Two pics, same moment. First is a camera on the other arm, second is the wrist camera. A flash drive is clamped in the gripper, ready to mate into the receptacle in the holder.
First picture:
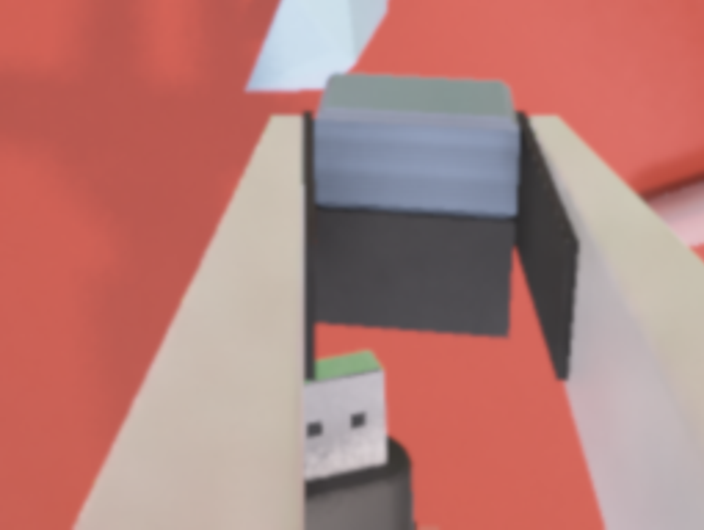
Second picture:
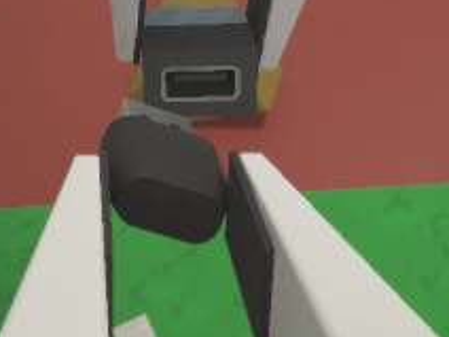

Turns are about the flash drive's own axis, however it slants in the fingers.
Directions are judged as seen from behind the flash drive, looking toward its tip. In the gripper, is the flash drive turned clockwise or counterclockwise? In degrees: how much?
clockwise, 20°

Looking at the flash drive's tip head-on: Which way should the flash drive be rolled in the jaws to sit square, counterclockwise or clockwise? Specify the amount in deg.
clockwise, 20°

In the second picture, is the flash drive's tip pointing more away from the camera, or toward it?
away
